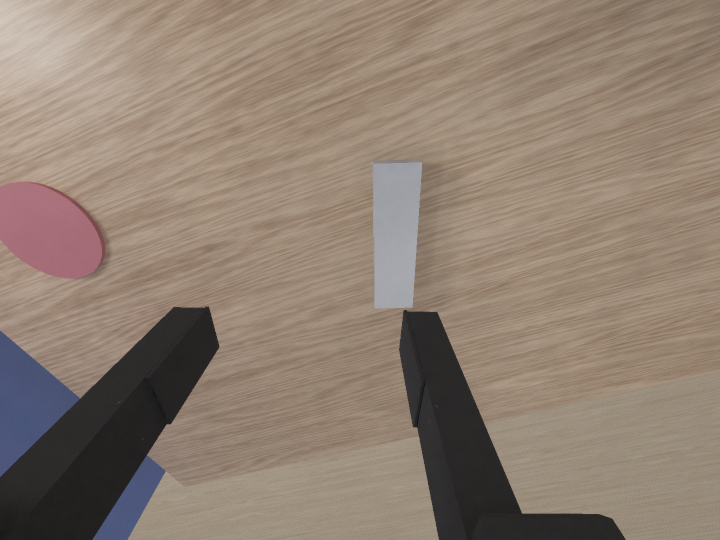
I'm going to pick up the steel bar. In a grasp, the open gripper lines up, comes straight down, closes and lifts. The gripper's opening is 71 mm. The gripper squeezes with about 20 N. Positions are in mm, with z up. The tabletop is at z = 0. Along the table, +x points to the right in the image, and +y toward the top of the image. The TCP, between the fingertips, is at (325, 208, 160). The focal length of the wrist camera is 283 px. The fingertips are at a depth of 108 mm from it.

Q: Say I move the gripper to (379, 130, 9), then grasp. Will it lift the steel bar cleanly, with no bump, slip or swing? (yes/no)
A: no
